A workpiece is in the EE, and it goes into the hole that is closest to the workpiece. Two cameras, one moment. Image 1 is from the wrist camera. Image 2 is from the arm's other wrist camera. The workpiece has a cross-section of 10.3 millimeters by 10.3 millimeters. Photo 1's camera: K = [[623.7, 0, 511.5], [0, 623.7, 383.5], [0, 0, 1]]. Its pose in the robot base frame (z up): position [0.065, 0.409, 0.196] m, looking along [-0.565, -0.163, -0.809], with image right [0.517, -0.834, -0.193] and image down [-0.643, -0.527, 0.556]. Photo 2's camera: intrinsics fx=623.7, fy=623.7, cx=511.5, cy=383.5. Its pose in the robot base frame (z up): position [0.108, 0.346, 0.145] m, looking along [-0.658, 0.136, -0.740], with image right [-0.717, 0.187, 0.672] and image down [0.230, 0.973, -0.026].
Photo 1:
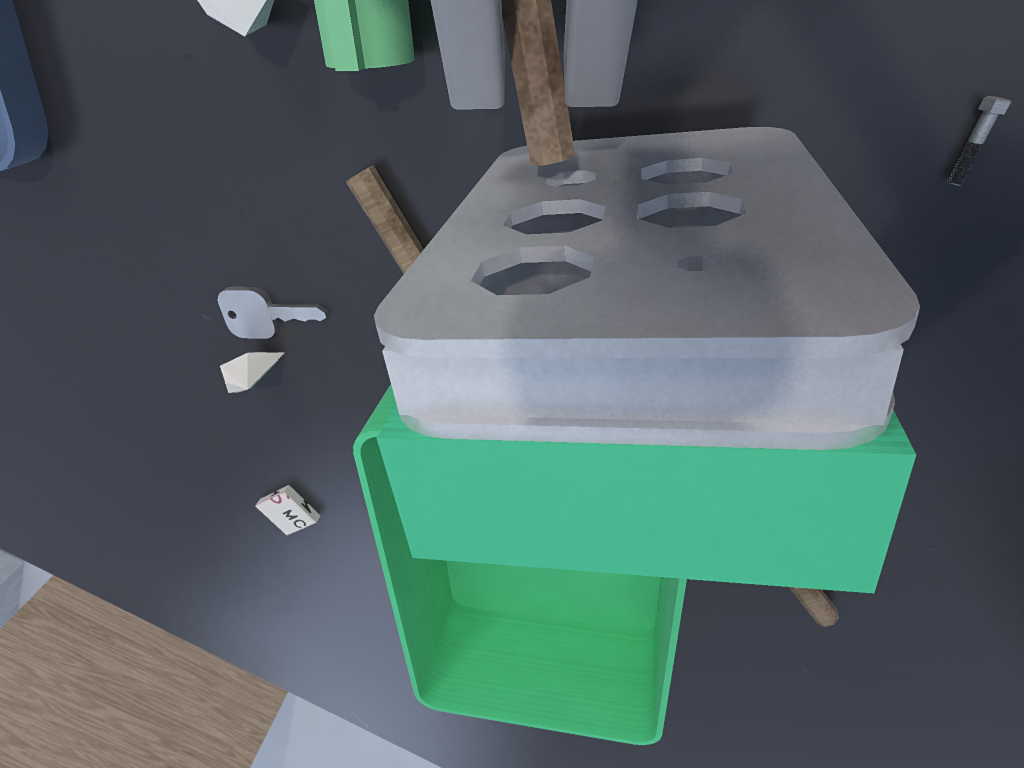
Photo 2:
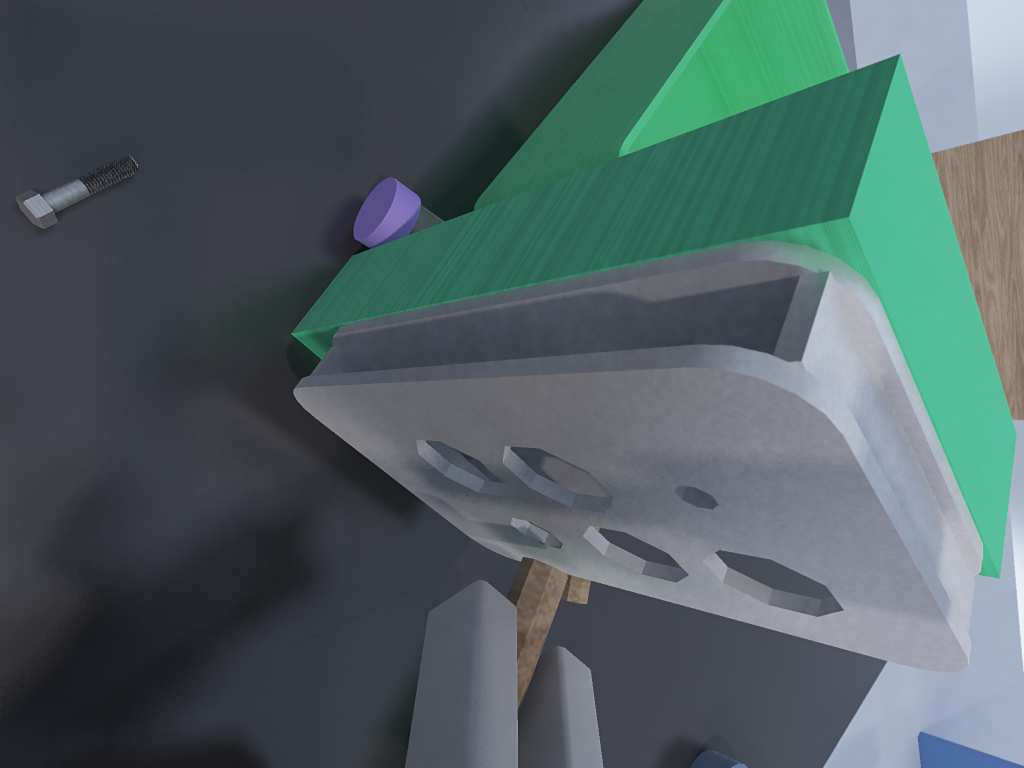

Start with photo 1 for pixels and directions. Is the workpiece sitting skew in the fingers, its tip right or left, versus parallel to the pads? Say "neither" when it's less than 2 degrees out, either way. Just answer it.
right

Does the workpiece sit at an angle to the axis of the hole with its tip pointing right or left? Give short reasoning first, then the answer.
Tip at (552, 158)
30 mm back along its center line: (526, 10)
If it were straight, that would be at (540, 7)
The difference has a component of 14.0 px left
At about 4.89 px/mm, that's 14.0 / 4.89 = 2.9 mm
Its tail end leans asin(2.9 / 30) = 6° that way, so its tip points right
Answer: right

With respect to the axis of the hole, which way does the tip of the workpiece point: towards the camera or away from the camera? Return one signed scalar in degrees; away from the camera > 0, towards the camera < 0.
-1

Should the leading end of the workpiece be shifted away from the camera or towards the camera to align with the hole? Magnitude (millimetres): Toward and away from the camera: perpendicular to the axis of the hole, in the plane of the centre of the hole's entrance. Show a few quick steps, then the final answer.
Photo 1: tip at (552, 158), hole at (569, 178)
Photo 2: tip at (545, 567), hole at (536, 533)
Let g be the gap along the axis, d the offset away from photo 1's camera, and s the offset to the right in photo 1
s ≈ -3.7 mm
In photo 1 it looks 4.8 mm out along the axis: 0.96 g + 0.26 d = 4.8
In photo 2 it looks 4.9 mm across the axis (right is positive): -0.58 d - 0.82 s = 4.9
Solving: g = 5.9 mm, d = -3.2 mm
Answer: away, 3.2 mm

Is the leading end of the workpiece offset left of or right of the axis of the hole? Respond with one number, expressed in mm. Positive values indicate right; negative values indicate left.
-3.7

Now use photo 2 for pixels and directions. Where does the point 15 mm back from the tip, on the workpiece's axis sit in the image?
(519, 635)

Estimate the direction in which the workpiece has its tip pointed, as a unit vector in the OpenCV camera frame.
[0.38, -0.84, 0.37]

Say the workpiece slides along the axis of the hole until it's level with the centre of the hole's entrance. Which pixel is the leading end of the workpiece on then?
(556, 543)

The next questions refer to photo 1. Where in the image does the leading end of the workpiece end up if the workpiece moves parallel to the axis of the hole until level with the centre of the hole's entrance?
(554, 183)
